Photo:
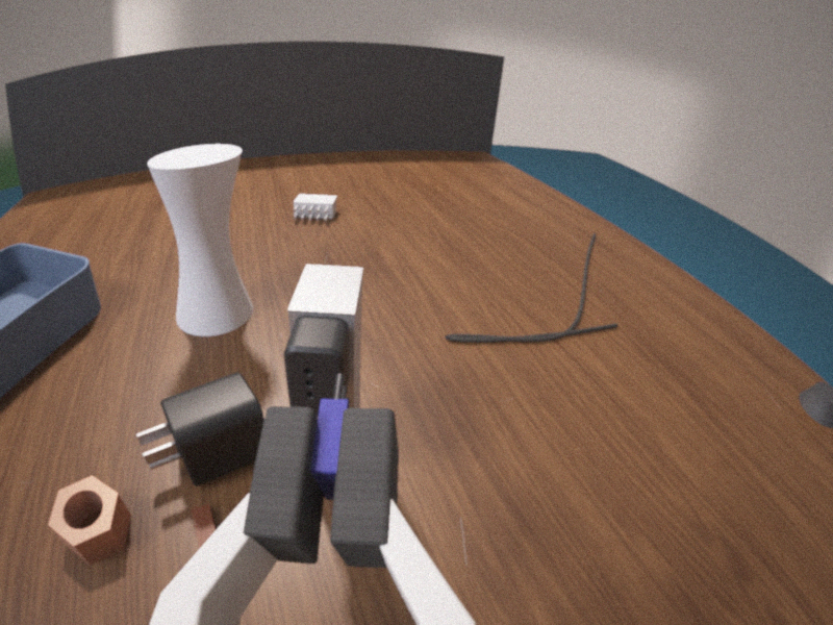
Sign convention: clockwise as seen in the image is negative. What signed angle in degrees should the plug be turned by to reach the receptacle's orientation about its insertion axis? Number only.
-6
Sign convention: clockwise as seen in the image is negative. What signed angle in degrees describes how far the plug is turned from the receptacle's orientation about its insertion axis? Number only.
6
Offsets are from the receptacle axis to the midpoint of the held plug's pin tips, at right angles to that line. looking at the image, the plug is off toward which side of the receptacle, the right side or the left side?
the right side
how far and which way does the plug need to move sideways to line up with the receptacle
9.7 mm left
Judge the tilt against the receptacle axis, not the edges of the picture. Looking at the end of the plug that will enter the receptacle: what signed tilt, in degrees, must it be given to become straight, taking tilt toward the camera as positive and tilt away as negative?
-13°
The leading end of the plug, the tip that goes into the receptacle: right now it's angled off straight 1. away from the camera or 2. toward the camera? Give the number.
2
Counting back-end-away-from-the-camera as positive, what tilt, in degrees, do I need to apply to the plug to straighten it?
-13 degrees
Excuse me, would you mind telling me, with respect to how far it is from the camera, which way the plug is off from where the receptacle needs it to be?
Too near the camera
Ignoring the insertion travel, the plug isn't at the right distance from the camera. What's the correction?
Move it farther from the camera.
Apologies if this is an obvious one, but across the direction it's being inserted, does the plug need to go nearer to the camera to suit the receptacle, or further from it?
further
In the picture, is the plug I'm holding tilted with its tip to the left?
Yes
